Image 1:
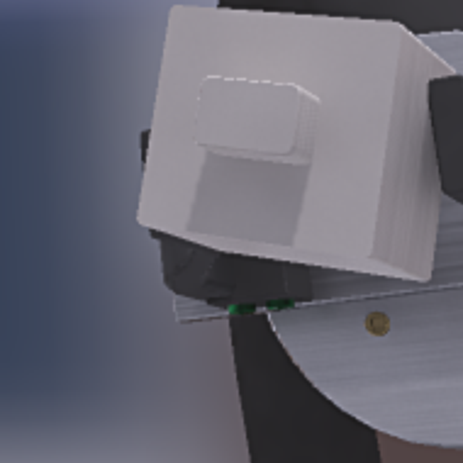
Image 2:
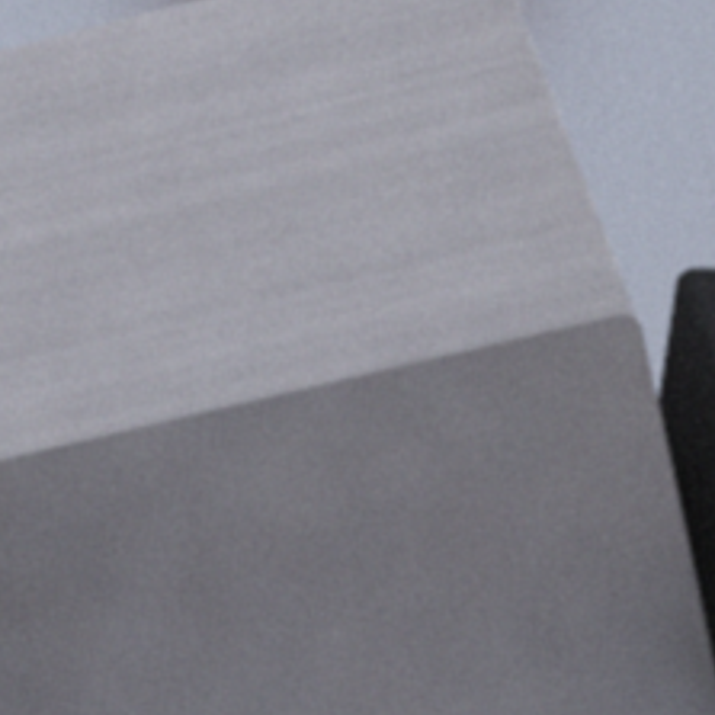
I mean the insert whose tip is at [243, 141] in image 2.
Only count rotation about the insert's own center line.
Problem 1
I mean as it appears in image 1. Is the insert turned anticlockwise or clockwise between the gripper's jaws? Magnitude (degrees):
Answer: Clockwise, 16°
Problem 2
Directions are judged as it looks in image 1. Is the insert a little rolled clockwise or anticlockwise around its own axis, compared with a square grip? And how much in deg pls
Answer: Clockwise, 16°
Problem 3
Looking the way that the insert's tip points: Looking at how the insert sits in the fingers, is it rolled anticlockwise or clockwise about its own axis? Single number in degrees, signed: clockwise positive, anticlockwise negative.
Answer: -16
